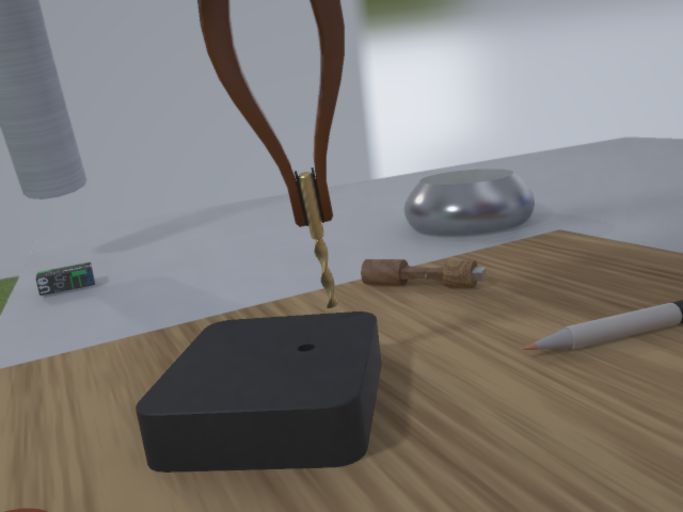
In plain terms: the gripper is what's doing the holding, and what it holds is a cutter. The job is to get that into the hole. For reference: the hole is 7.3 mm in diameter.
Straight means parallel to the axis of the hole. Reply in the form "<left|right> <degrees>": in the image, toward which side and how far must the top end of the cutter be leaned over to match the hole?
right 4
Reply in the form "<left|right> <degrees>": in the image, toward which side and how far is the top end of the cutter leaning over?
left 4
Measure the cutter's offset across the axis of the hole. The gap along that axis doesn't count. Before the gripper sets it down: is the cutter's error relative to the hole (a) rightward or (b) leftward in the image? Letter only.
a
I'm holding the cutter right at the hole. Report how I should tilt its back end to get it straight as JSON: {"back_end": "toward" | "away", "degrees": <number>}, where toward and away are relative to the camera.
{"back_end": "away", "degrees": 13}
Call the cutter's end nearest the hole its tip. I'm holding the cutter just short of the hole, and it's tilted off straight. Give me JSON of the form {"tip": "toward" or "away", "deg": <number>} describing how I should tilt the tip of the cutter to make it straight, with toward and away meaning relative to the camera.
{"tip": "toward", "deg": 13}
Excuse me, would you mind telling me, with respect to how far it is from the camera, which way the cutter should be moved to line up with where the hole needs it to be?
Nearer the camera
